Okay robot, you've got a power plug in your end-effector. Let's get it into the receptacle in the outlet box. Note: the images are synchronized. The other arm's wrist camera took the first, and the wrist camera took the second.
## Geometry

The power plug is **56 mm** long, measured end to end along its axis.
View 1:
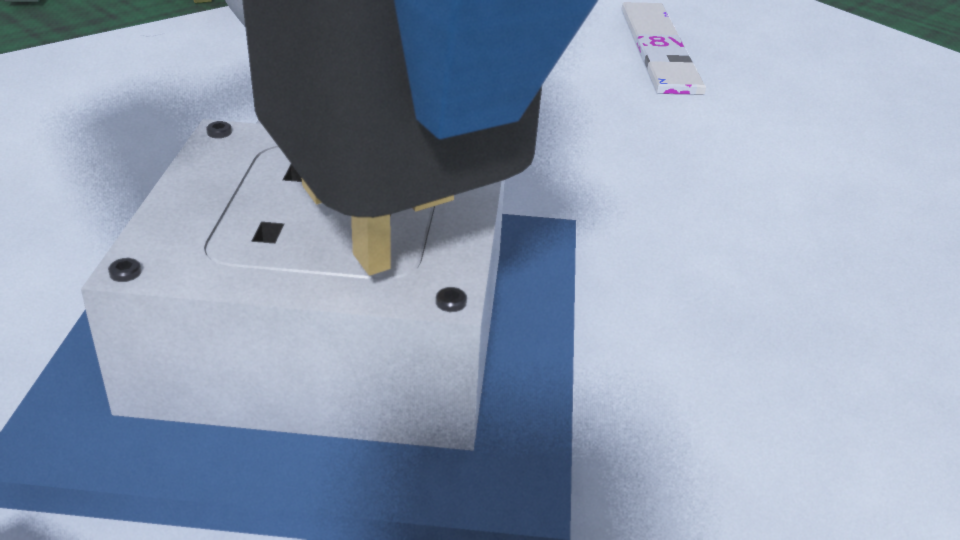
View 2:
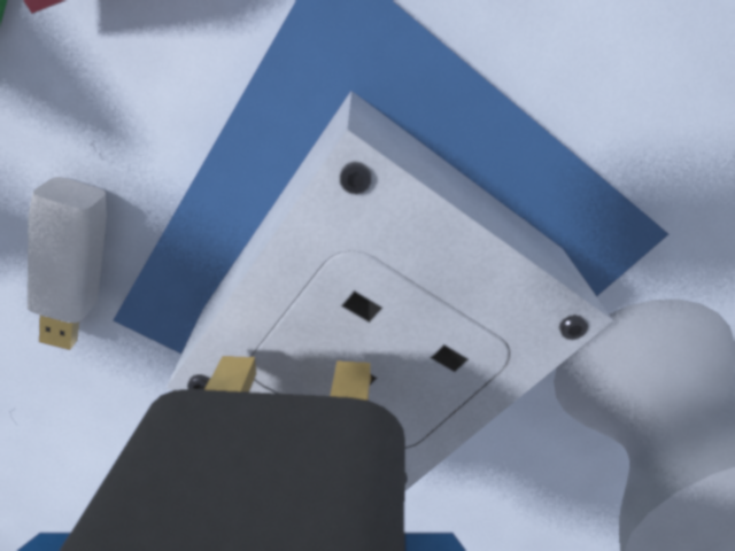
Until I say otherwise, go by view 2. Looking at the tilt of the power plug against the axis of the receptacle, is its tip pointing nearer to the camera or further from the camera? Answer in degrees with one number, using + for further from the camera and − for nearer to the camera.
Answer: 2
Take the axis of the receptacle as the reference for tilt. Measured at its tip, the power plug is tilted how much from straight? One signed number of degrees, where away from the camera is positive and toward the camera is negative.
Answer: +2°
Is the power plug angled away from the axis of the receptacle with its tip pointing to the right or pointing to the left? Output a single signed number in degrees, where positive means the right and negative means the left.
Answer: 5
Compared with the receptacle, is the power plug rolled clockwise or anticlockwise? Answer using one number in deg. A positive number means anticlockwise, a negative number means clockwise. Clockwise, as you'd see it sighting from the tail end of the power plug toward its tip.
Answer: 36
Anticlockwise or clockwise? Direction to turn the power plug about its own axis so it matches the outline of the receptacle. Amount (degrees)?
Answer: 36 degrees clockwise
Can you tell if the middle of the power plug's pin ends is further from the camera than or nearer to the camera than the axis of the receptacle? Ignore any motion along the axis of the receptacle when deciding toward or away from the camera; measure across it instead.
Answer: further
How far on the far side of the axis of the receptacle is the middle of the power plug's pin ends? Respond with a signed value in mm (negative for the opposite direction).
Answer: 6.4
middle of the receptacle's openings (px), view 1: (331, 205)
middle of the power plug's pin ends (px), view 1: (392, 213)
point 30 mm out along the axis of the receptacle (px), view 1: (324, 59)
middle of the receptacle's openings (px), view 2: (378, 363)
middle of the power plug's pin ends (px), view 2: (300, 402)
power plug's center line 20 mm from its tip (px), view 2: (277, 488)
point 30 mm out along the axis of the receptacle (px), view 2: (383, 493)
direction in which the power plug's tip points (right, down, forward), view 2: [0.07, -0.49, 0.87]
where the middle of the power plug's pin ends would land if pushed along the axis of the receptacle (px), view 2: (303, 382)
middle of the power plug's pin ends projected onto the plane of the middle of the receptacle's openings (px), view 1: (393, 239)
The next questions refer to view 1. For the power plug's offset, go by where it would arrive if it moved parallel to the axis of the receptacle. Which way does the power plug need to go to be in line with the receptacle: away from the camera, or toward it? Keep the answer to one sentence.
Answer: It needs to go away from the camera.
